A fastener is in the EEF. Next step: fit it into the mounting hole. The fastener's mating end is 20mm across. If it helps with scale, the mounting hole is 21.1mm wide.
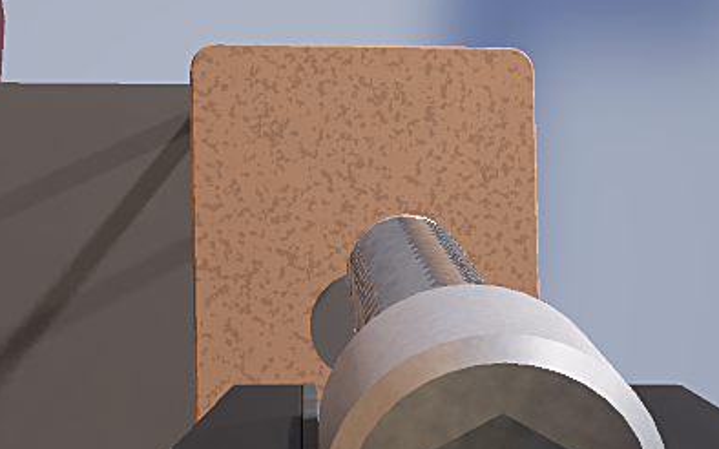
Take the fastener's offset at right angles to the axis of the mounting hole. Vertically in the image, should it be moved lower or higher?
Lower

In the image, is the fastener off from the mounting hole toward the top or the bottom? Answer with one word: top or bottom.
top

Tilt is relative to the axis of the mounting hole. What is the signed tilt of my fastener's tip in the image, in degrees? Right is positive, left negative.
8°

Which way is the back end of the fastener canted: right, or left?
It's canted left.

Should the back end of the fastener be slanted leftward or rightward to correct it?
It should be slanted rightward.

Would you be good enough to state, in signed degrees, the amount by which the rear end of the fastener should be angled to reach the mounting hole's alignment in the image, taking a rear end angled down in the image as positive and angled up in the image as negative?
-14°

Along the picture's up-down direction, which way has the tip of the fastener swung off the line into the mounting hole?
Upward

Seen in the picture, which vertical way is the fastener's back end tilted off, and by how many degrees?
Down, 14°
